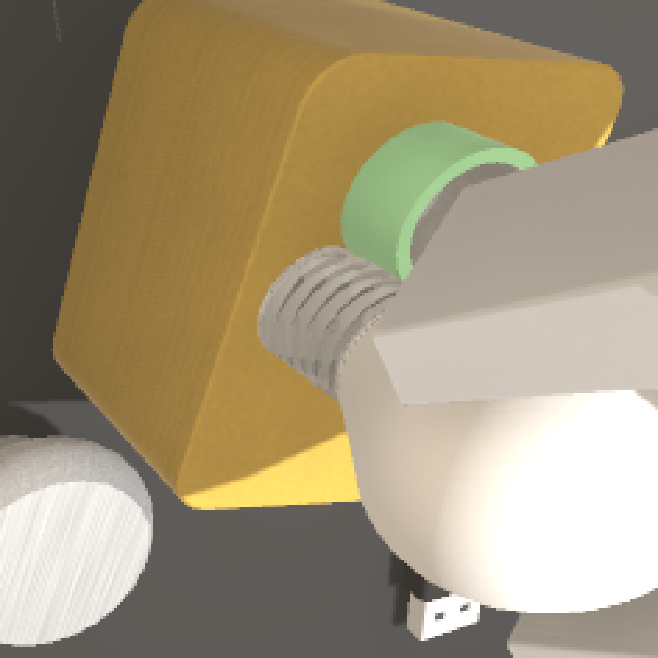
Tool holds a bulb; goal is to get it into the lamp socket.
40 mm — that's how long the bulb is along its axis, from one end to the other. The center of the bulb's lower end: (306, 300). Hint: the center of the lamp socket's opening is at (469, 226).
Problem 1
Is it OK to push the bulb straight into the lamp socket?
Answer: Not yet. Tilt the bulb's tail end 7° nearer to the camera, pivoting on its leading end. Move the bulb 13 mm toward the top of the picture and 14 mm further from the camera. Then push it straight in.
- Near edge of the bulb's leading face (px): (271, 282)
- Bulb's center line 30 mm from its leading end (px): (565, 468)
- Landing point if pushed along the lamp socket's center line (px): (289, 288)
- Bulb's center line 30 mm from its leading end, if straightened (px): (537, 458)
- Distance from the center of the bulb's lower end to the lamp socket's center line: 19 mm
